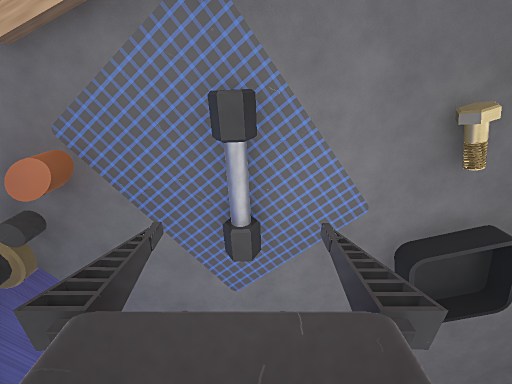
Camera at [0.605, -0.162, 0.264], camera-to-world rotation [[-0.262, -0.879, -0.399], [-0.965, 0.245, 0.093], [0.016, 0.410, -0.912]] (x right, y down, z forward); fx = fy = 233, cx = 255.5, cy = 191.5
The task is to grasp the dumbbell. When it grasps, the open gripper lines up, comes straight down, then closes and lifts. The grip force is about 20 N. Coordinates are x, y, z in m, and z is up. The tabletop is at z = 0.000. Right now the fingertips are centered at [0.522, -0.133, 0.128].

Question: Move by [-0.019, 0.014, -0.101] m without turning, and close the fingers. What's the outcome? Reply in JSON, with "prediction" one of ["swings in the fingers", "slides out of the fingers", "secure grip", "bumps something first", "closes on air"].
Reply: {"prediction": "slides out of the fingers"}

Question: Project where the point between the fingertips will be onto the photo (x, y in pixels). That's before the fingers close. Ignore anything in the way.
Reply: [239, 195]

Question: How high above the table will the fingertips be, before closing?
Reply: 0.027 m

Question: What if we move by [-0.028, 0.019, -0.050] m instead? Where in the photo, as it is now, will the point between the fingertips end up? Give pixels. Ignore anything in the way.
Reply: [232, 228]

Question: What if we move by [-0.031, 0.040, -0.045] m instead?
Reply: [212, 238]

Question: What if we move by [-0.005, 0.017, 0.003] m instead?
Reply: [220, 241]

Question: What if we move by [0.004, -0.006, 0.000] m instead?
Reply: [249, 221]

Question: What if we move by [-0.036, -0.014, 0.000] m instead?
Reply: [274, 263]

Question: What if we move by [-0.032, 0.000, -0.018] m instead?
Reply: [254, 248]

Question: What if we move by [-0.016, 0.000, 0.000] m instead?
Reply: [249, 247]

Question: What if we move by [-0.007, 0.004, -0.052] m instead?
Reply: [242, 203]
